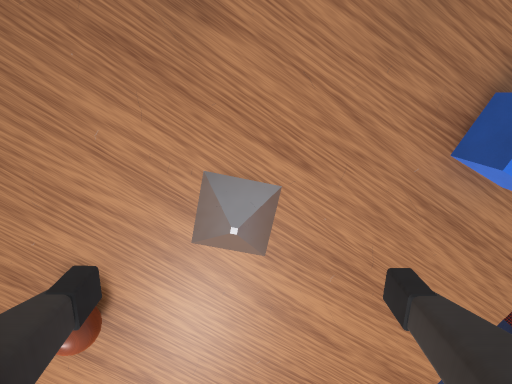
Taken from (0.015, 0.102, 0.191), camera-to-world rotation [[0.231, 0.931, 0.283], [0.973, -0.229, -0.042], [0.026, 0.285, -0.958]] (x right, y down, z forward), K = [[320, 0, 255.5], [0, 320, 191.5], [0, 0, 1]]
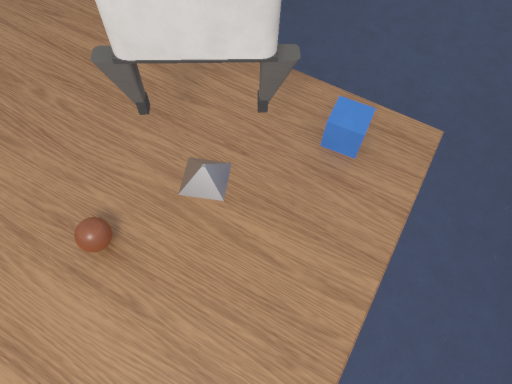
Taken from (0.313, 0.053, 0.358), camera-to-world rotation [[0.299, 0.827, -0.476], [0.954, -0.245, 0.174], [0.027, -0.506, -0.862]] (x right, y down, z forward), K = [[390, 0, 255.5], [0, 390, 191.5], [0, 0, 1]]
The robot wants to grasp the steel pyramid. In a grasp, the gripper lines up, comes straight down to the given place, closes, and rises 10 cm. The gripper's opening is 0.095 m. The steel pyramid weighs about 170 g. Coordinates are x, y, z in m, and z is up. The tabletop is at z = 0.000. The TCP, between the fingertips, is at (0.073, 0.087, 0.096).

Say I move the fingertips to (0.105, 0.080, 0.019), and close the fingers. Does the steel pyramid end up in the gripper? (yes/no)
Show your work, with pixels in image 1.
Open fingertips: (166, 258) and (326, 259)
Their height above the table: 0.019 m
Way in: clear.
Between the pads: nothing. They close 0.007 m short of it.
Answer: no
